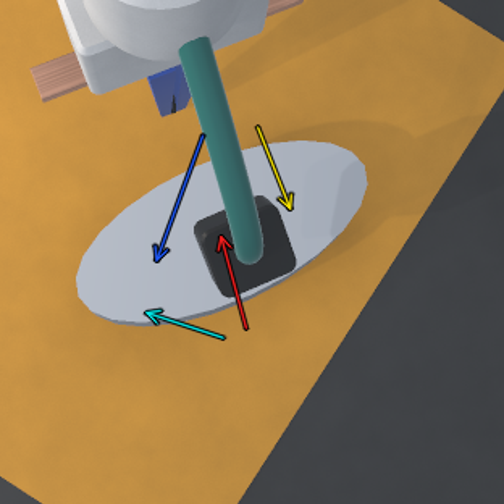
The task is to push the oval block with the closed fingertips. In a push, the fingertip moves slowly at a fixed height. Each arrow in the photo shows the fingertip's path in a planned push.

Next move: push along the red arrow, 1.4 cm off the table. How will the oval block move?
It slides along with almost no turn.
